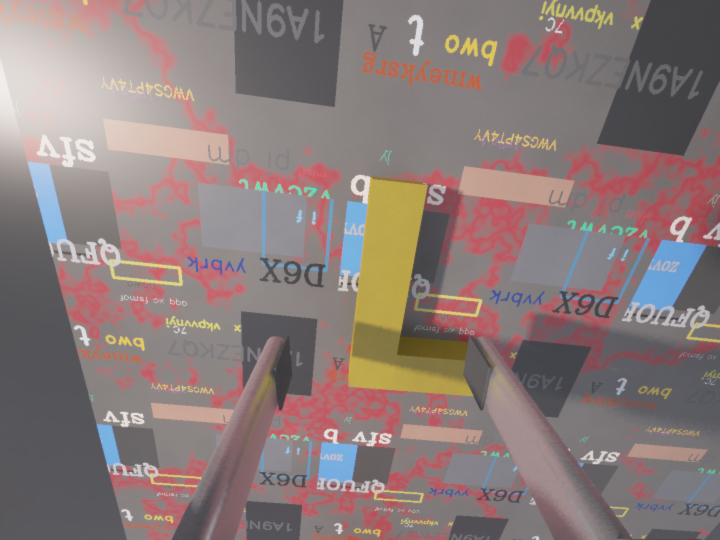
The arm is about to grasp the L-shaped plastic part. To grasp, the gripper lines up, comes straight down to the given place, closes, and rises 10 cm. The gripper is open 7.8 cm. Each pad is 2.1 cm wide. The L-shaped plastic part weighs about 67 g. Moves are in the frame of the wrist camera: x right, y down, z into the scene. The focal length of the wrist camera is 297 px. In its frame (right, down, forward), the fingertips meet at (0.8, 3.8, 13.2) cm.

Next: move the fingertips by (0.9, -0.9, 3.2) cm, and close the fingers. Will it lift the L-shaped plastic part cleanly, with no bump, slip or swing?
Yes

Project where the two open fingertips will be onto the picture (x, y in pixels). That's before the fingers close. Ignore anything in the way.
(319, 321) and (460, 321)

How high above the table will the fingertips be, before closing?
1.0 cm

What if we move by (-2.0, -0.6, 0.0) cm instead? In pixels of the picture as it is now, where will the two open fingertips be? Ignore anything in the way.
(245, 341) and (420, 341)

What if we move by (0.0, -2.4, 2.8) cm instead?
(303, 296) and (447, 296)

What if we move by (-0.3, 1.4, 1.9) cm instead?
(292, 372) and (446, 372)
